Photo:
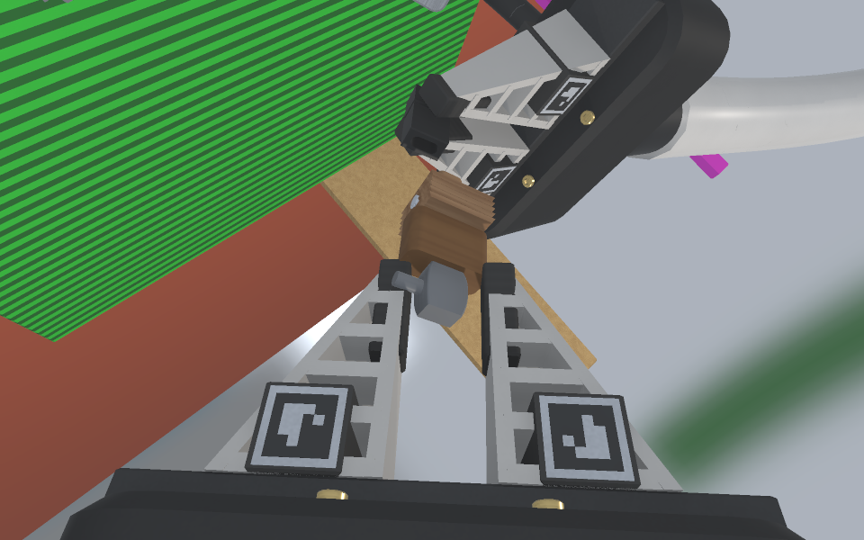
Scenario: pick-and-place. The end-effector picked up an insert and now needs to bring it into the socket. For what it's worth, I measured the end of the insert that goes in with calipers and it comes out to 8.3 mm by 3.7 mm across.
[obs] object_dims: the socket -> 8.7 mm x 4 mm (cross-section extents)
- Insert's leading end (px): (448, 178)
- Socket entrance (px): (424, 145)
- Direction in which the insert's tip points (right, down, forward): [0.07, -0.78, 0.63]
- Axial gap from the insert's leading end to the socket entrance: 6.8 mm
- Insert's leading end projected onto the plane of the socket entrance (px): (449, 163)
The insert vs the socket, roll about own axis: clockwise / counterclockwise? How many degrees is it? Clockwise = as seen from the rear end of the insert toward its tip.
Clockwise, 1.4°
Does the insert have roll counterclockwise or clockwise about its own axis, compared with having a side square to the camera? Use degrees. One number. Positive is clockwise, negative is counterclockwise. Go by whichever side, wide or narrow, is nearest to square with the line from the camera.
+26.3
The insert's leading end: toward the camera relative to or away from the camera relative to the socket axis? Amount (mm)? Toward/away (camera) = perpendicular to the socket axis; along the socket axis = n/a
Away, 6.1 mm
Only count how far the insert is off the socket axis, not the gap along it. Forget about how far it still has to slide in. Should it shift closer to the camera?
Yes
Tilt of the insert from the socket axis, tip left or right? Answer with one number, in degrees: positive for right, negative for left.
+0.9
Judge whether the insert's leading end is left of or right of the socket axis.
Right
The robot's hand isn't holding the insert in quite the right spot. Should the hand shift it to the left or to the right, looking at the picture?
It should shift it to the left.
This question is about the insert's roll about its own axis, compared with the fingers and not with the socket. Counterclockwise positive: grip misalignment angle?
-28.0°
